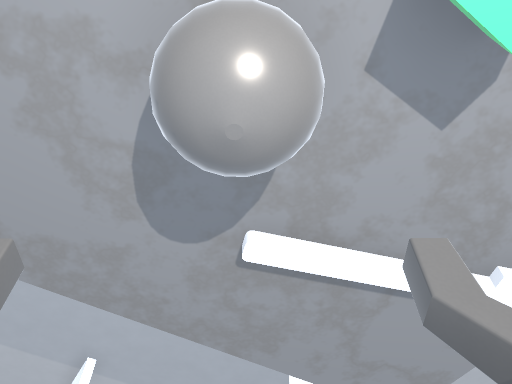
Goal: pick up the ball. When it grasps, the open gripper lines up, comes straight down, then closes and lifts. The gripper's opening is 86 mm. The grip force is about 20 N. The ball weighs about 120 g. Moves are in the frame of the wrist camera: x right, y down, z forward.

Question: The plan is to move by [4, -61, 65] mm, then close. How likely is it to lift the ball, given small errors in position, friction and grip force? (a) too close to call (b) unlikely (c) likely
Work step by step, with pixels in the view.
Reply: Open fingertips: [120, 61] and [358, 61]
Their height above the table: 54 mm
Way in: clear.
The fingers overlap it by 14 mm from their tips.
They meet a corner or a slope.
That's too steep for friction to hold.
Answer: b
